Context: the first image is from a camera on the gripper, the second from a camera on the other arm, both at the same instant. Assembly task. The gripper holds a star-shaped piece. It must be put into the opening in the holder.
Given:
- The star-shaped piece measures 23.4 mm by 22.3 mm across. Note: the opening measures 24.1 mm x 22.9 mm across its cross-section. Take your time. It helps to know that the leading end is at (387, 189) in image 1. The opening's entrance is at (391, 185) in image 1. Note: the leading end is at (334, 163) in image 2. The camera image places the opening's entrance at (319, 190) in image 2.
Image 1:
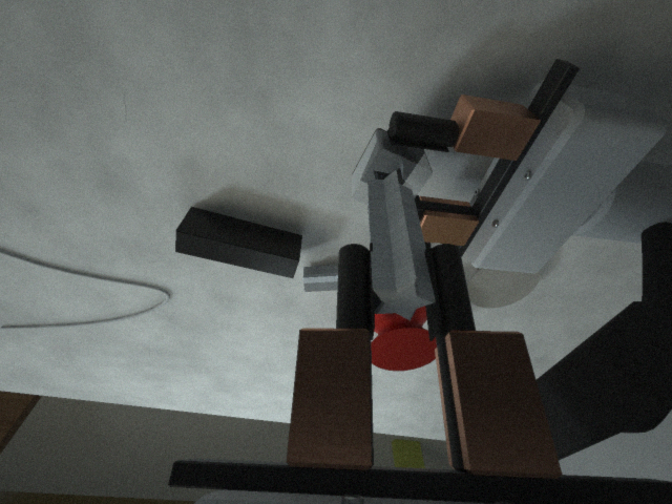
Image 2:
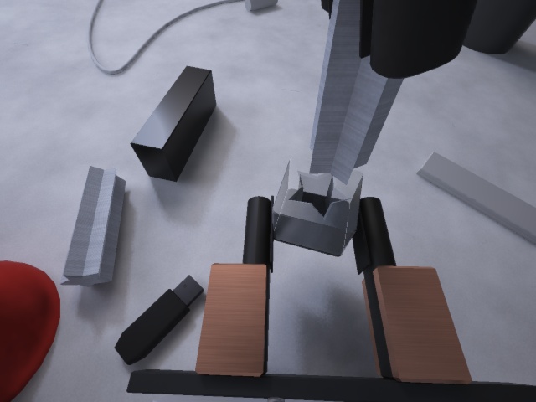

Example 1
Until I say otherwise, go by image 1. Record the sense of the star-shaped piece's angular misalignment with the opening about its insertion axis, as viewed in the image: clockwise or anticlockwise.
anticlockwise

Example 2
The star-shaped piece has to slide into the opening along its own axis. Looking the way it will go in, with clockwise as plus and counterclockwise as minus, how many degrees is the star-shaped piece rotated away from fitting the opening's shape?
-11°

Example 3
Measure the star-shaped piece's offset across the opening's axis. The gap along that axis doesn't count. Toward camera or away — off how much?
6 mm toward the camera.

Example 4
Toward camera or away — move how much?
6 mm away from the camera.

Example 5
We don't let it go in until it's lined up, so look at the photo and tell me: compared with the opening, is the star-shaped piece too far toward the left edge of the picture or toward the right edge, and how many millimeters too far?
Toward the left edge, 2 mm
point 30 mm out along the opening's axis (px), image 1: (397, 219)
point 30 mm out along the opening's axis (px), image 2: (333, 135)
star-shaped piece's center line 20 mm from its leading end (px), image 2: (346, 120)
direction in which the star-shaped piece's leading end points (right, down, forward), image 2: [0.01, 0.58, 0.82]
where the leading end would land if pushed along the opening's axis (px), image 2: (328, 182)
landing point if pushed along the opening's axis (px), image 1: (385, 177)
